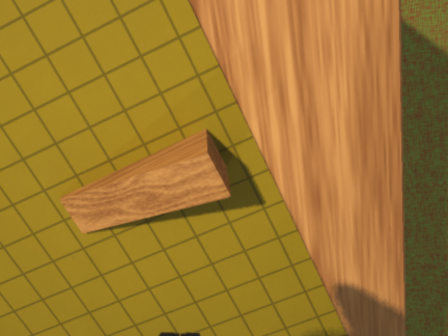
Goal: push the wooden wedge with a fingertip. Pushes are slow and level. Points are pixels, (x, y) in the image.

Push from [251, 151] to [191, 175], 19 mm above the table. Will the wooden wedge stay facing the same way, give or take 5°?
Yes
